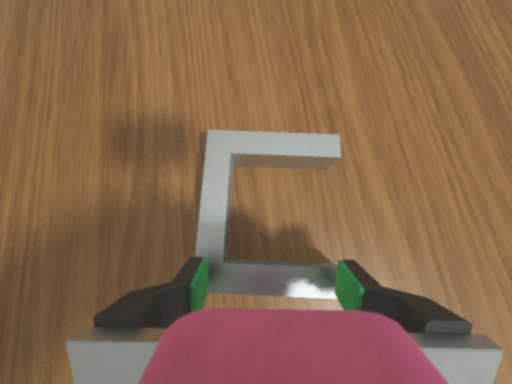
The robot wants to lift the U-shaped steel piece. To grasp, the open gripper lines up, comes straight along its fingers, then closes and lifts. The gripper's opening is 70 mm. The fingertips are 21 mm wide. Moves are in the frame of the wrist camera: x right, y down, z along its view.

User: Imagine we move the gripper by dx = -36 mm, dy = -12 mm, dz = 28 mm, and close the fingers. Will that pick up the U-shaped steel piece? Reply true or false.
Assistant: false

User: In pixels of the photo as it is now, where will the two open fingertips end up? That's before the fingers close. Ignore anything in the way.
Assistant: (165, 239) and (267, 241)
